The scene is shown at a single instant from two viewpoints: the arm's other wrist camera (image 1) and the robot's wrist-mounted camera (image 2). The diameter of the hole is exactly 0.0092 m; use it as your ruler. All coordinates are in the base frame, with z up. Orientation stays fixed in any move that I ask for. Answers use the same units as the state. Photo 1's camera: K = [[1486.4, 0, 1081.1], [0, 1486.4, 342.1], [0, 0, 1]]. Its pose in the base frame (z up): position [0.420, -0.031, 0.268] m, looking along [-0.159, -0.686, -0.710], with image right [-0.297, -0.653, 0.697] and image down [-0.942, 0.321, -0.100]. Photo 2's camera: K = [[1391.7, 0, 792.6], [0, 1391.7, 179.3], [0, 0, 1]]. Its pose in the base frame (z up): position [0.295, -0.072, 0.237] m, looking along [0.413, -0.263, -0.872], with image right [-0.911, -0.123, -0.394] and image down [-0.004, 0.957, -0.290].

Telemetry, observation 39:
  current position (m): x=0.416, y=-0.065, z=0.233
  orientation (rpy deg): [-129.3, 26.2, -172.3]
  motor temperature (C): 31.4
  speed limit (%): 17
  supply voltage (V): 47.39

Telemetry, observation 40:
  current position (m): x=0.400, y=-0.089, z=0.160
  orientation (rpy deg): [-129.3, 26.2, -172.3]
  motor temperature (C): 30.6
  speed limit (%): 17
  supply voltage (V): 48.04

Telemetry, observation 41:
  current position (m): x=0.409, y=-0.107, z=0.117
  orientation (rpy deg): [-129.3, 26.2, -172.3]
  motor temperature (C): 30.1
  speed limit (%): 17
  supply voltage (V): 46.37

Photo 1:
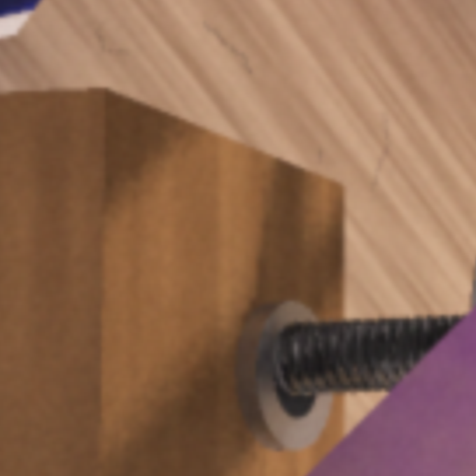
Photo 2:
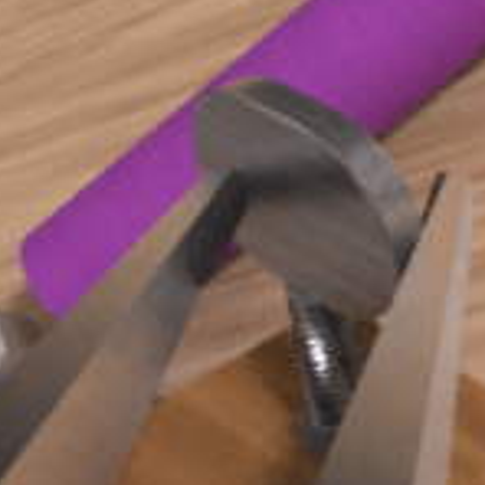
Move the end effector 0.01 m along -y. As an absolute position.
x=0.409, y=-0.117, z=0.117
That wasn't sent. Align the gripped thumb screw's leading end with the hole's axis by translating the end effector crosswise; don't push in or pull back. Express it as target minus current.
x=-0.002, y=0.000, z=-0.001
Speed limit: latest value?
17%
